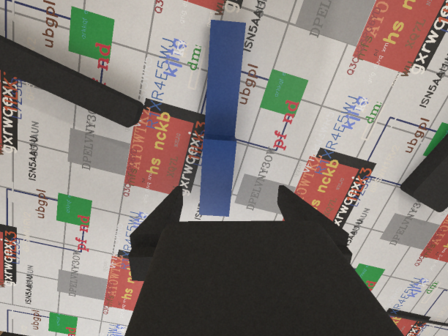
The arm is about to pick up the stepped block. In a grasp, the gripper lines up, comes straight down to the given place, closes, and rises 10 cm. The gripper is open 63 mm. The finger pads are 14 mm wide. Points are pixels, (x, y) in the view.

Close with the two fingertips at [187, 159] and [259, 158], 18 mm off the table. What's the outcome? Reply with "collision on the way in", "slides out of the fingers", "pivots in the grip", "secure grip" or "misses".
secure grip
